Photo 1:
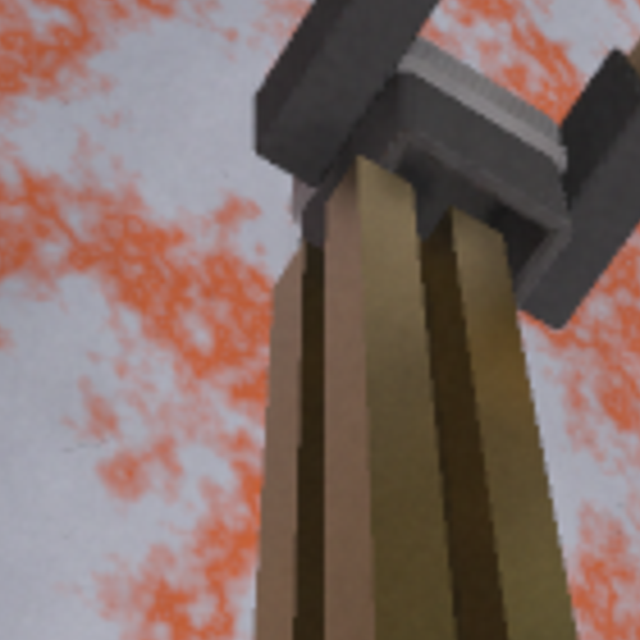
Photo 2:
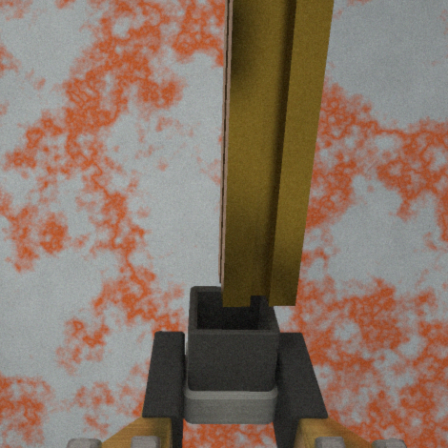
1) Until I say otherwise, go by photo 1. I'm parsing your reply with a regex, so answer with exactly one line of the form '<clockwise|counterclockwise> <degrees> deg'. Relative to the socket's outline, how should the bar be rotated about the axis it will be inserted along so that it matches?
clockwise 2 deg
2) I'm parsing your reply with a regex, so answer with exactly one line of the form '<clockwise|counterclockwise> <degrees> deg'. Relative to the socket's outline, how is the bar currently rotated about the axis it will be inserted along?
counterclockwise 2 deg
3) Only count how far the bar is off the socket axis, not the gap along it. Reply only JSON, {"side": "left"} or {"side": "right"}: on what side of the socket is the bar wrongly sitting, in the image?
{"side": "left"}
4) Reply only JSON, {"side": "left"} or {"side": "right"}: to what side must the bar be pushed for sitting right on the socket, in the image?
{"side": "right"}
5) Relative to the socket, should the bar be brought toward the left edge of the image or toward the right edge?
It should be brought toward the right edge.
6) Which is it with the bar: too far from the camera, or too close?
Too close to the camera, 2.9 mm.
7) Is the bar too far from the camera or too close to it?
Too close to the camera, by 2.9 mm.
